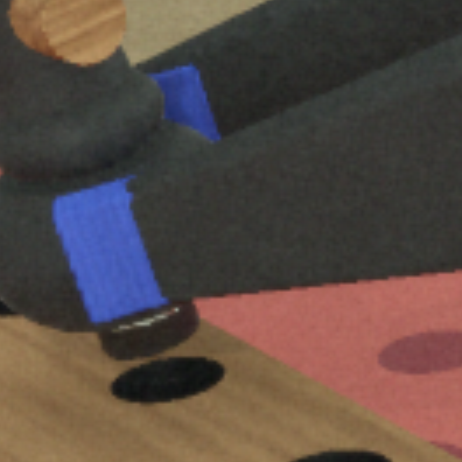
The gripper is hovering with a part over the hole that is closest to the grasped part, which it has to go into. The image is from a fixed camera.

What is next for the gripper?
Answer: Swing the part's rear end 9 deg to the right, pivoting on its bottom. Shift the part 1.0 mm to the right and 2.7 mm nearer to the camera. Then guide it straight in.
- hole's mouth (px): (167, 379)
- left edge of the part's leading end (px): (106, 352)
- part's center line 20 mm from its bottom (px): (104, 204)
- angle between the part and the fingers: 90 deg
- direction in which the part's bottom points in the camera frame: [0.23, 0.87, 0.44]
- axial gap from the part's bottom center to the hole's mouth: 5.3 mm
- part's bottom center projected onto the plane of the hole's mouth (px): (159, 373)
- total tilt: 9 deg
